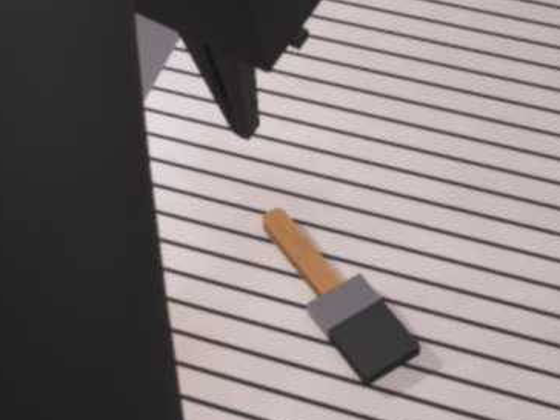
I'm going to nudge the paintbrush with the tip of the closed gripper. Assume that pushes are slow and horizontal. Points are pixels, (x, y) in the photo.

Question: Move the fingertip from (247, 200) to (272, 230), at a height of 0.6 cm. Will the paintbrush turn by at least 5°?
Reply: No.
